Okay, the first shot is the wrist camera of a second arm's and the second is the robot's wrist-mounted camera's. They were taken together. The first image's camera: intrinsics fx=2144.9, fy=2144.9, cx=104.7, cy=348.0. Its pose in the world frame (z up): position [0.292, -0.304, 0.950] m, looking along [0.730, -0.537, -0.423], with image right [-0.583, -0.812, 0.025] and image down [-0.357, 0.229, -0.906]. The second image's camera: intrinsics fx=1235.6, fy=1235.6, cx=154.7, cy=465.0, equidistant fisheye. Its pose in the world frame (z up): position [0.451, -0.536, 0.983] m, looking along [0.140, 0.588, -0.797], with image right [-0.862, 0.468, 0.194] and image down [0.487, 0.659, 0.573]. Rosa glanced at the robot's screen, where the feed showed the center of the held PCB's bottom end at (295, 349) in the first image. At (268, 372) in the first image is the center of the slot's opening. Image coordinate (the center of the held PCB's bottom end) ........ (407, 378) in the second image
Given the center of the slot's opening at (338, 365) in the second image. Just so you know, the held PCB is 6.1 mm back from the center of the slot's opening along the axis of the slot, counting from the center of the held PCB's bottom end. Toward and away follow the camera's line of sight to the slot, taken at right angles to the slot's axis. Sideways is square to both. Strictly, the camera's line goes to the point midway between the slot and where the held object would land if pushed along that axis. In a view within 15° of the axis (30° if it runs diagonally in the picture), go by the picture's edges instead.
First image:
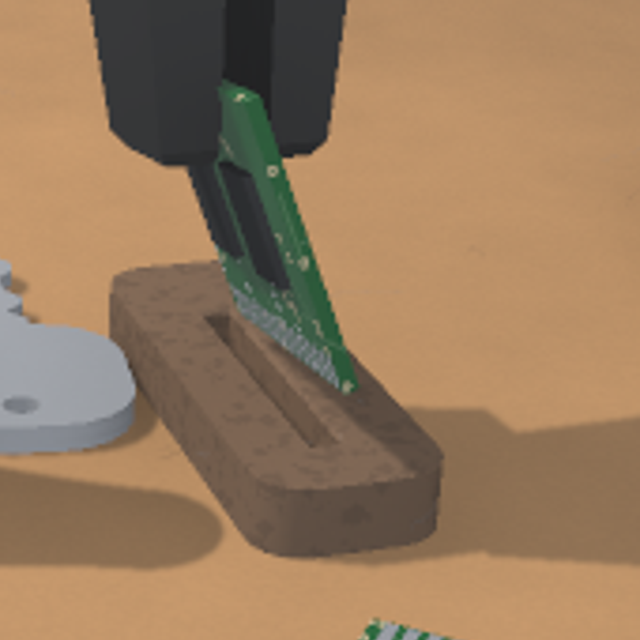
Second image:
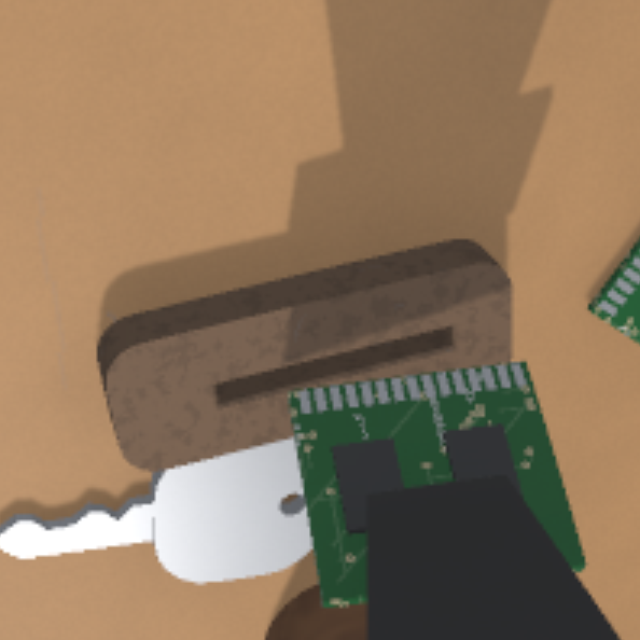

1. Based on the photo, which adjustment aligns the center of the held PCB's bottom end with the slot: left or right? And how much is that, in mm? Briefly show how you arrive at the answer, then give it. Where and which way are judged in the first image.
Leading end at (295, 349), slot at (268, 372)
Gap along the axis ≈ 6.1 mm
Pushed straight in, it lands at (291, 403)
Its miss has a component of 25.4 px right
Scale that way ≈ 9.64 px/mm
Offset = 25.4 / 9.64 = 2.6 mm
Answer: 2.6 mm left
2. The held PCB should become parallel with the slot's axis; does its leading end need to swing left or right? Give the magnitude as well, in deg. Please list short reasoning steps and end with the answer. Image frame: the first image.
Leading end at (295, 349)
20 mm back along its center line: (232, 170)
If it were straight, that would be at (308, 163)
The difference has a component of 75.0 px left
At about 10.25 px/mm, that's 75.0 / 10.25 = 7.3 mm
Its rear end leans asin(7.3 / 20) = 21° that way, so its leading end points right
Answer: 21 degrees left
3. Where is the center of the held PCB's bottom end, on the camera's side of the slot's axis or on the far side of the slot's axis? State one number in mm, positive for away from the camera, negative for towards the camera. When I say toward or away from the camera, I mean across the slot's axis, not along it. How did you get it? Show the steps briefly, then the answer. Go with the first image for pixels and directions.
The first image: leading end at (295, 349), slot at (268, 372)
The second image: leading end at (407, 378), slot at (338, 365)
Let g be the gap along the axis, d the offset away from the first image's camera, and s the offset to the right in the first image
s ≈ 2.6 mm
In the first image it looks 2.6 mm out along the axis: 0.9 g + 0.43 d = 2.6
In the second image it looks 6.0 mm out along the axis: 0.6 g - 0.56 d - 0.57 s = 6.0
Solving: g = 6.1 mm, d = -6.8 mm
Answer: -6.8
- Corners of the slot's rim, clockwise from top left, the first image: (203, 312), (229, 309), (342, 441), (312, 444)
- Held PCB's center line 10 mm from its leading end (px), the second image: (423, 441)
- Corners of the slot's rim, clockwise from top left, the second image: (216, 386), (454, 327), (454, 347), (219, 405)
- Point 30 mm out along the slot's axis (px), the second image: (421, 501)
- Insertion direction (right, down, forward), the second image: [-0.19, -0.57, 0.80]
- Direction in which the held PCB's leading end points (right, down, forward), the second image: [-0.08, -0.83, 0.55]
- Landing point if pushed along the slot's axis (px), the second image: (391, 354)
